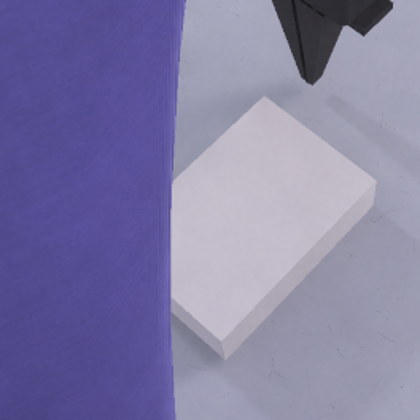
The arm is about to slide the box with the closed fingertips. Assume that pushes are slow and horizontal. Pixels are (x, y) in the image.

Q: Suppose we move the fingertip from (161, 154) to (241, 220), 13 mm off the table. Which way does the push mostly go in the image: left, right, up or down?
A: right

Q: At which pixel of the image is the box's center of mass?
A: (245, 222)

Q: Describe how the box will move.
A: It slides along with almost no turn.
